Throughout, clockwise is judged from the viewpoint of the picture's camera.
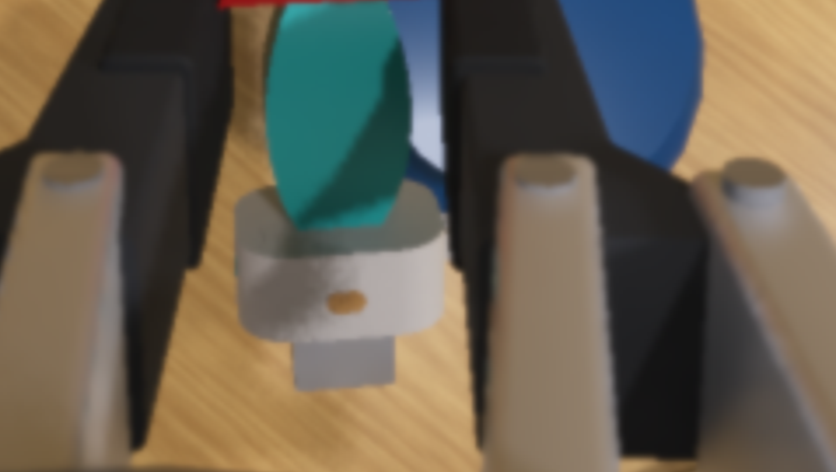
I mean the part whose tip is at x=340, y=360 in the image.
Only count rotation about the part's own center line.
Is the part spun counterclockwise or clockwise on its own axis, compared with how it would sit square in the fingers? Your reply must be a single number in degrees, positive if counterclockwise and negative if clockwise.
8

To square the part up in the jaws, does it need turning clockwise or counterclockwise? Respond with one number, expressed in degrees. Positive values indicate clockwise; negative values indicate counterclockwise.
8
